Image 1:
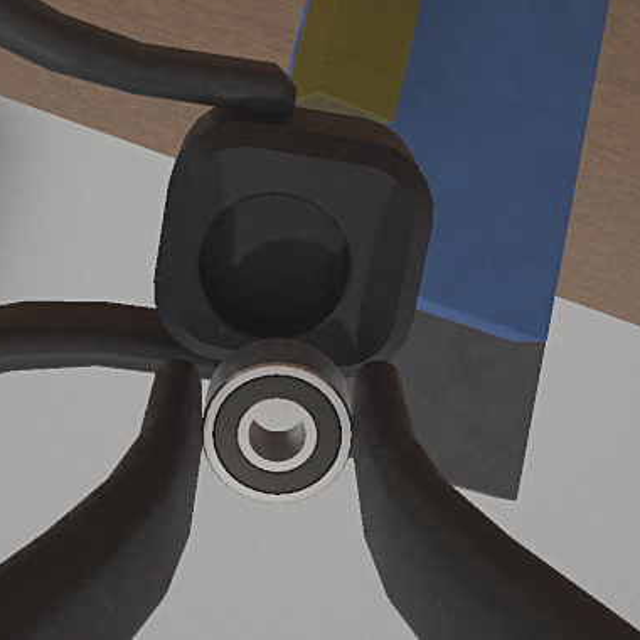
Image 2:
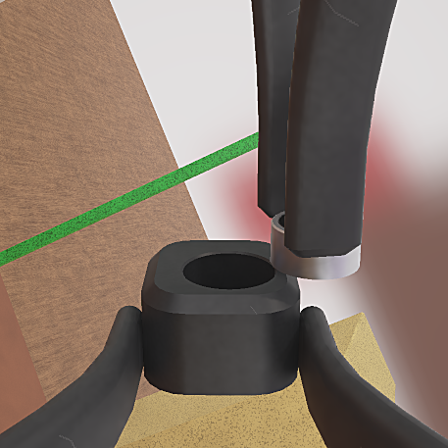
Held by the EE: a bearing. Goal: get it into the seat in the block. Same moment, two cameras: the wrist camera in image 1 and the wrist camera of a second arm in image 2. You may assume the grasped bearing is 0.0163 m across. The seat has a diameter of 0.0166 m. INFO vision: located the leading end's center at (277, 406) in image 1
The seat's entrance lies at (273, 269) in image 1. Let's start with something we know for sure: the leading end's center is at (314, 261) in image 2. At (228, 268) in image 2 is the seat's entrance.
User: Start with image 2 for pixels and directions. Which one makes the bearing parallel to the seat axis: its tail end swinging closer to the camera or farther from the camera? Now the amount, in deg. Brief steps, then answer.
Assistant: Leading end at (314, 261)
10 mm back along its center line: (316, 209)
If it were straight, that would be at (316, 209)
The difference has a component of 0.1 px closer to the camera
At about 1.8 px/mm, that's 0.1 / 1.8 = 0.1 mm
Its tail end leans asin(0.1 / 10) = 1° that way, so its leading end points farther from the camera
So: farther, 1°

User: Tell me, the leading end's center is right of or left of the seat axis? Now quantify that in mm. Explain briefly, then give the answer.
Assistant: Leading end at (314, 261), seat at (228, 268)
Gap along the axis ≈ 0.2 mm
Pushed straight in, it lands at (314, 262)
Its miss has a component of 85.4 px right
Scale that way ≈ 5.52 px/mm
Offset = 85.4 / 5.52 = 15.5 mm
So: right, 15.5 mm

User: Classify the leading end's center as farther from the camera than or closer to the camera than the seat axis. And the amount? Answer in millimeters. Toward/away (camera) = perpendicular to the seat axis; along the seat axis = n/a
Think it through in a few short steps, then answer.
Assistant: Image 2: leading end at (314, 261), seat at (228, 268)
Image 1: leading end at (277, 406), seat at (273, 269)
Let g be the gap along the axis, d the offset away from image 2's camera, and s the offset to the right in image 2
s ≈ 15.5 mm
In image 2 it looks 1.5 mm out along the axis: 0.92 g + 0.4 d - 0.03 s = 1.5
In image 1 it looks 0.7 mm across the axis (right is positive): 0.97 d - 0.23 s = 0.7
Solving: g = 0.2 mm, d = 4.4 mm
So: farther, 4.4 mm

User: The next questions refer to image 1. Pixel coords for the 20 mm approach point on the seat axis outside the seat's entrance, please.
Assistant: (272, 331)

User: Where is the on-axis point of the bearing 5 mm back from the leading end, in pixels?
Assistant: (277, 424)

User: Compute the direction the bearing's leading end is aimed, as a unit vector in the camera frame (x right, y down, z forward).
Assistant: [0.03, -0.22, 0.97]

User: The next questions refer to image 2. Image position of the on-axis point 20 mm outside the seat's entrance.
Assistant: (229, 161)

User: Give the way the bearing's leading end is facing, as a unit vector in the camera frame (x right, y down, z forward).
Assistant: [0.00, 0.96, 0.29]

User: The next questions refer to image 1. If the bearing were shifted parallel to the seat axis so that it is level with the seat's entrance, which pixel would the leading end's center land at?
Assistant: (277, 405)

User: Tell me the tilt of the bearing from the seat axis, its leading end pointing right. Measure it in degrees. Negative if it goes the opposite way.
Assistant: 0
